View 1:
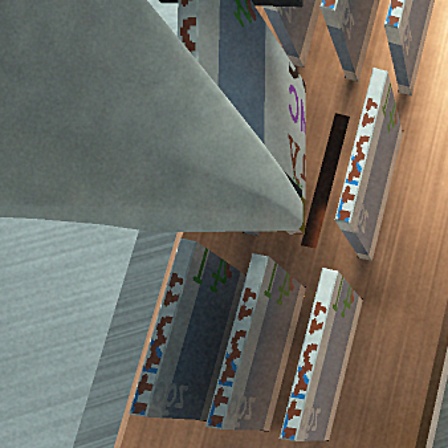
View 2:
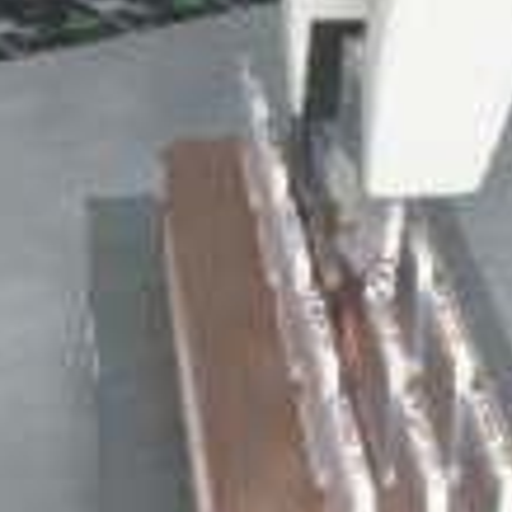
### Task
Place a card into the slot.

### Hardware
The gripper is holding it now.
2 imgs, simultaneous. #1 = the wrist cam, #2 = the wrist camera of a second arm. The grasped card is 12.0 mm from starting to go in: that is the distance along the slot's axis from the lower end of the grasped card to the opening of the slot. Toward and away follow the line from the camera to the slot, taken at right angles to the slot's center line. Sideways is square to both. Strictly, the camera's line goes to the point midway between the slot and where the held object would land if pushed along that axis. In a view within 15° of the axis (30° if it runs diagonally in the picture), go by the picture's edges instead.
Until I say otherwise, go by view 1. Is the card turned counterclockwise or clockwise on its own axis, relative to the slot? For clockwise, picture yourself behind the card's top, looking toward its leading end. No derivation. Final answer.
counterclockwise
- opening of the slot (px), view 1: (325,179)
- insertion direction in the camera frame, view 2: [-0.04, 0.79, 0.61]
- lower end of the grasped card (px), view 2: (356,265)
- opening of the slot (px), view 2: (348,339)
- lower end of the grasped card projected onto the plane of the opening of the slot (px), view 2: (352,333)
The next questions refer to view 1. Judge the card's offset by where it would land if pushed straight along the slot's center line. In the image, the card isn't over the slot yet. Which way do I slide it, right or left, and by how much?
Right, 2 mm
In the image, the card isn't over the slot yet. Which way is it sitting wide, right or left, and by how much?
Left, 2 mm
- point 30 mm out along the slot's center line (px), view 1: (271,87)
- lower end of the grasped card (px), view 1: (298,158)
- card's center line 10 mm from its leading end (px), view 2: (363,205)
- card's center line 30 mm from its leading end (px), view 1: (197,40)
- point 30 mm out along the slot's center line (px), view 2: (356,161)
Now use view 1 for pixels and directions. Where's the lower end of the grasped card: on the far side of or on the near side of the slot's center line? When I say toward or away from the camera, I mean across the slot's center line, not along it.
near side
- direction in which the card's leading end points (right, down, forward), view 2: [-0.11, 0.80, 0.58]
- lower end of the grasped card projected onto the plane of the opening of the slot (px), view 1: (317,188)
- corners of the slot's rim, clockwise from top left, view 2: (330,304), (345,303), (367,376), (351,377)
